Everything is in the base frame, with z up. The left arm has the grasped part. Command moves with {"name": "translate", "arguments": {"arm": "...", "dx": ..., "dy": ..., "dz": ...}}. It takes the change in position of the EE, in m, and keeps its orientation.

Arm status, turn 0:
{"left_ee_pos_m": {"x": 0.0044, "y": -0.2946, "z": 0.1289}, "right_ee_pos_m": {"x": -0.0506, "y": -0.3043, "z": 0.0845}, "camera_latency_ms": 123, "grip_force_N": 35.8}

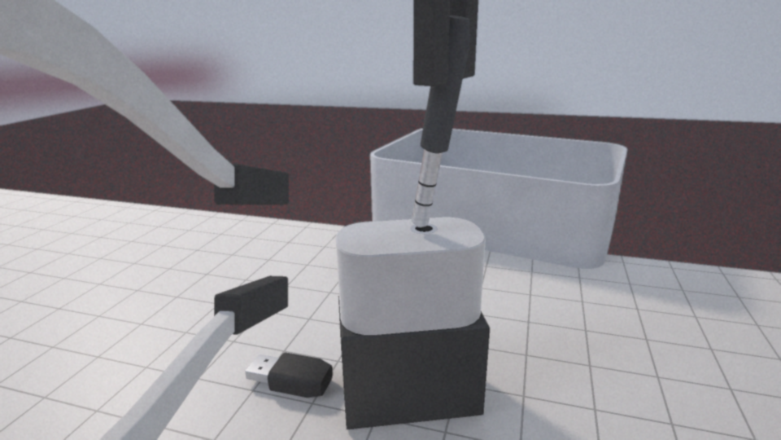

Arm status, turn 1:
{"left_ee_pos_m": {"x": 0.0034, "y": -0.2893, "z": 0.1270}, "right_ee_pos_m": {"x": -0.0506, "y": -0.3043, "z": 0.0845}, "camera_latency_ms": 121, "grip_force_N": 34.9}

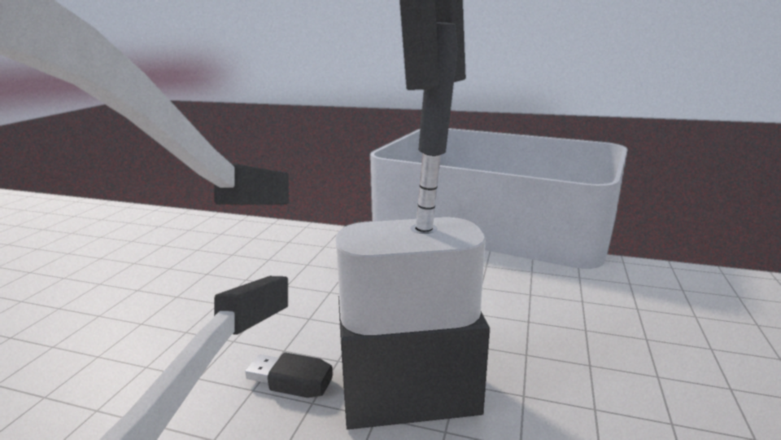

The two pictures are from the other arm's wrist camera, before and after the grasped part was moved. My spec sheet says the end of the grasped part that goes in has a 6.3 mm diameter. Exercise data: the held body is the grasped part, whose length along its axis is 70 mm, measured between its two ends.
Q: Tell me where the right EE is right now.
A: {"x": -0.0506, "y": -0.3043, "z": 0.0845}
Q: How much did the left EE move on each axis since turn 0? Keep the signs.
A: {"x": -0.0010, "y": 0.0053, "z": -0.0019}
